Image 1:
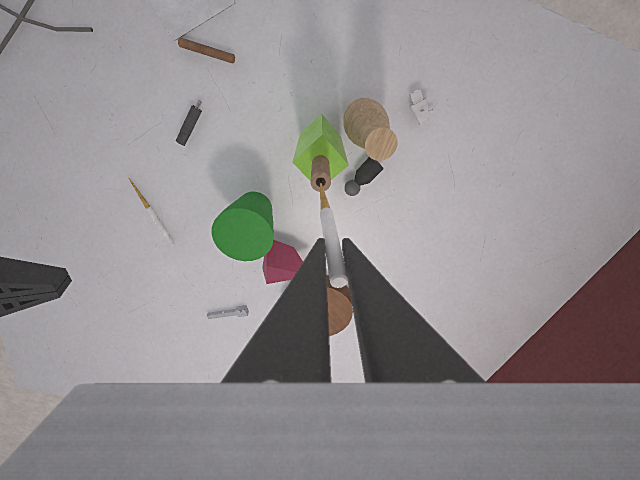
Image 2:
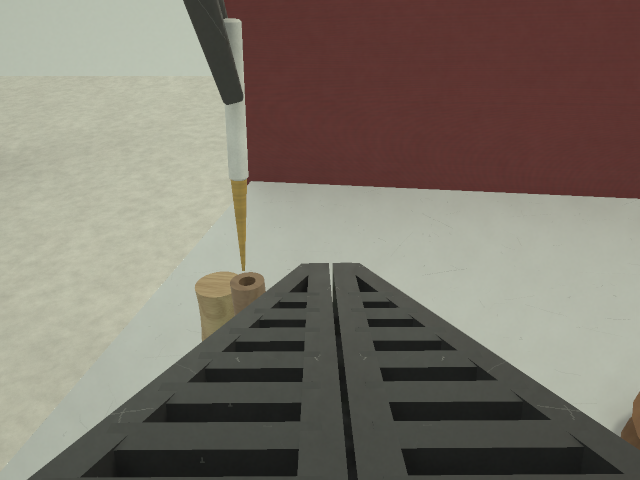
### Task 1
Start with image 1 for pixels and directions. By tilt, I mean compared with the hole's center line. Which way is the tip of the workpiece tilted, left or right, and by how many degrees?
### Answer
Left, 4 degrees

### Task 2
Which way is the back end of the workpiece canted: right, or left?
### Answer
It's canted right.

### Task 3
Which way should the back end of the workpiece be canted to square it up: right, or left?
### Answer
It should be canted left.

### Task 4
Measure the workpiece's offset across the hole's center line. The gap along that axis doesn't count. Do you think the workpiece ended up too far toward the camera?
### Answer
Yes

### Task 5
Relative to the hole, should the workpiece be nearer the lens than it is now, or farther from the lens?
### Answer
Farther

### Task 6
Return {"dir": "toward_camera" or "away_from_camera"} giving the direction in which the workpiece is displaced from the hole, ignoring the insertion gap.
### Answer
{"dir": "toward_camera"}

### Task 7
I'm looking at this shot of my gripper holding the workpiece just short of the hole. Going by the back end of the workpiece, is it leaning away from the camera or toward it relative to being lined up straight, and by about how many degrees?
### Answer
Away from the camera, 4°
